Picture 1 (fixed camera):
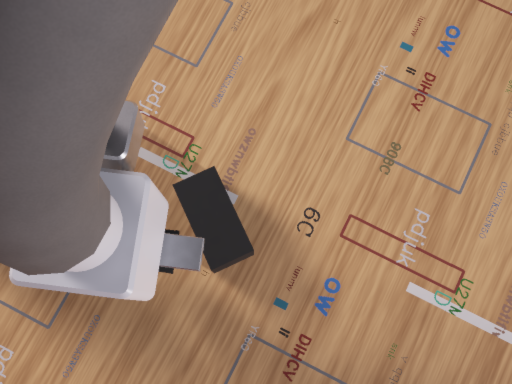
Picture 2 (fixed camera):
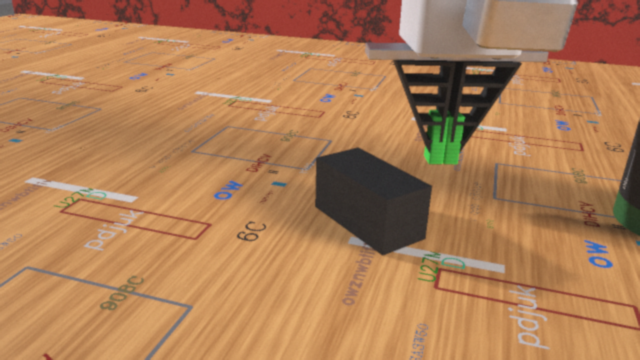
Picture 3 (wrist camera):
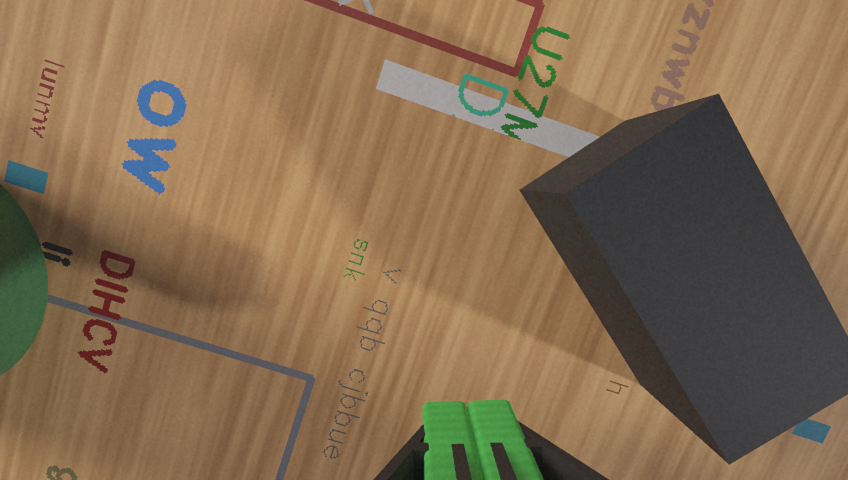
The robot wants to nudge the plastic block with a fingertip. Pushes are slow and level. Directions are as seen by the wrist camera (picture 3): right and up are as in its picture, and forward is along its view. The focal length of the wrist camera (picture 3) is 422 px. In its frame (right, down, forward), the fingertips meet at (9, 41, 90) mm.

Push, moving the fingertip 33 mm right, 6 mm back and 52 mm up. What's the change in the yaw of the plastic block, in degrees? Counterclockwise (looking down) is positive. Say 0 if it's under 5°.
-37

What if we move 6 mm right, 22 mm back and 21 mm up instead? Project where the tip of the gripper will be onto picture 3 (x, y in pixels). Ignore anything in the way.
(515, 362)

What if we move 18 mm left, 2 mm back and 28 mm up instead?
(382, 303)

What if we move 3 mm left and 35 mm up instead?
(450, 265)
